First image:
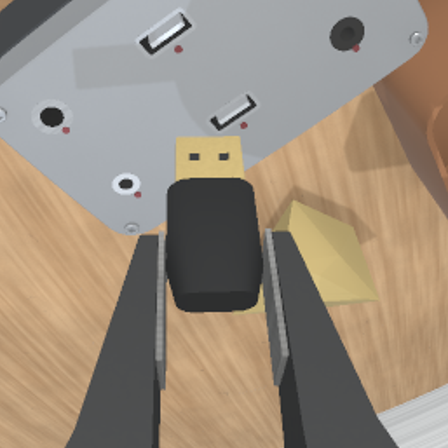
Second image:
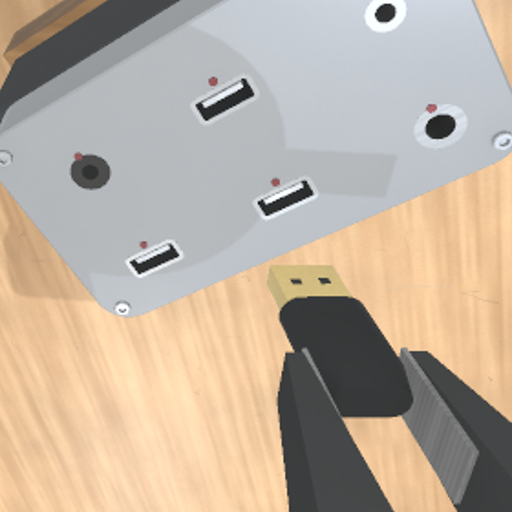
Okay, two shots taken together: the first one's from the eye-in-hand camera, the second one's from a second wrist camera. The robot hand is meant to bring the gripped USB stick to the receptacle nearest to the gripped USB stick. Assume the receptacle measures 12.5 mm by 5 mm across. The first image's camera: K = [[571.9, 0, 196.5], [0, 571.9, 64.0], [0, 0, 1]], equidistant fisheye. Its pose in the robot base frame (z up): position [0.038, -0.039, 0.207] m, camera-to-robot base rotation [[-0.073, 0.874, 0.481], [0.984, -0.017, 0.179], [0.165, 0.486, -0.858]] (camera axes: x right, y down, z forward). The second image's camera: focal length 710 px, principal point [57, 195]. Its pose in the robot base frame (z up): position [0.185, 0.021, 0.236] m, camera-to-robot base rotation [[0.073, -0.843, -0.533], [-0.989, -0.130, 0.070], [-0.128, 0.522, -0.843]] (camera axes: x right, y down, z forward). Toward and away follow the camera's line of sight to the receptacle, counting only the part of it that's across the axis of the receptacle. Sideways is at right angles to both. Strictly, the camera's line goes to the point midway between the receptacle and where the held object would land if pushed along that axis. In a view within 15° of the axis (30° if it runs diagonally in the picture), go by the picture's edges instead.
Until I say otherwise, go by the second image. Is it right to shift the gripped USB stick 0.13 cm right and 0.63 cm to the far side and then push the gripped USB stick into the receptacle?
Not yet. Swing the gripped USB stick's rear end 9.2 degrees left, pivoting on its tip. Turn it 34.7 degrees counterclockwise, as seen from its rear end. Then make that move, and guide it straight in.
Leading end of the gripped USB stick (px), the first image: [207, 144]
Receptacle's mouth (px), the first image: [165, 33]
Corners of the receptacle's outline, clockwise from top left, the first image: [138, 41], [180, 11], [192, 26], [150, 55]
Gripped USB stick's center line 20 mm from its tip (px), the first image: [212, 226]
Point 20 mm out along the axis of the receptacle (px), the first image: [176, 76]
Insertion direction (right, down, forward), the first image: [-0.16, -0.49, 0.86]
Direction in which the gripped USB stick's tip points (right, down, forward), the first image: [-0.02, -0.56, 0.83]
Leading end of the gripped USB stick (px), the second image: [298, 274]
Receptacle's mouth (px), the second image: [285, 198]
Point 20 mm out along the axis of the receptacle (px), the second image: [298, 246]
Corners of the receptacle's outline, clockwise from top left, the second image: [256, 201], [305, 179], [314, 194], [266, 216]
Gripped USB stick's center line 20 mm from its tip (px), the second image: [336, 340]
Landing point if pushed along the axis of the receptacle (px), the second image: [274, 177]
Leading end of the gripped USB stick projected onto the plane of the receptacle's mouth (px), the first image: [180, 52]

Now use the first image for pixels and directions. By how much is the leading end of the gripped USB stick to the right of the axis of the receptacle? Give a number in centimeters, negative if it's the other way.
0.22

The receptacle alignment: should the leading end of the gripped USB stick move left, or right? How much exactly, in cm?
0.22 cm left
